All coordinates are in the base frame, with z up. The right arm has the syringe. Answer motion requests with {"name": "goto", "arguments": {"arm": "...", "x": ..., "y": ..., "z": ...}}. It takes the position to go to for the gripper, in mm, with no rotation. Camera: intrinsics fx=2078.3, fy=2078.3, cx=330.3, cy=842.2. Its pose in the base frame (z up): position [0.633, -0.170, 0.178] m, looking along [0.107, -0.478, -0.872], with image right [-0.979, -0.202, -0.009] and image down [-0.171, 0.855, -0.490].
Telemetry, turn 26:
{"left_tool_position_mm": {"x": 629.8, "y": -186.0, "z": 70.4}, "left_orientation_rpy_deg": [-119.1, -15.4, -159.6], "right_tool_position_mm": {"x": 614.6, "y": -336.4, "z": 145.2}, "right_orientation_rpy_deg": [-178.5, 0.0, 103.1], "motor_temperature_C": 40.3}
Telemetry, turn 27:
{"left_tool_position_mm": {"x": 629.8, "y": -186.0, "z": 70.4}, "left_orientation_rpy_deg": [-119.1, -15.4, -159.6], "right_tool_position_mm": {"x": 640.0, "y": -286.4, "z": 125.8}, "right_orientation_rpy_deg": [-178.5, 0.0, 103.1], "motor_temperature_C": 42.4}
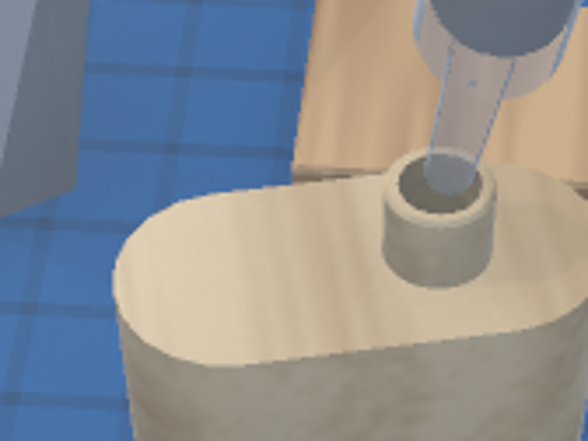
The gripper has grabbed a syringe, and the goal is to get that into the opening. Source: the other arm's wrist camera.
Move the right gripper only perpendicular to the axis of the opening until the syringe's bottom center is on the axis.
{"name": "goto", "arguments": {"arm": "right", "x": 640.7, "y": -286.3, "z": 125.8}}
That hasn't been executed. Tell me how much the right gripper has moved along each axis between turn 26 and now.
{"x": 25.4, "y": 50.0, "z": -19.4}
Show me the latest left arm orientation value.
[-119.1, -15.4, -159.6]
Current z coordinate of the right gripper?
125.8 mm
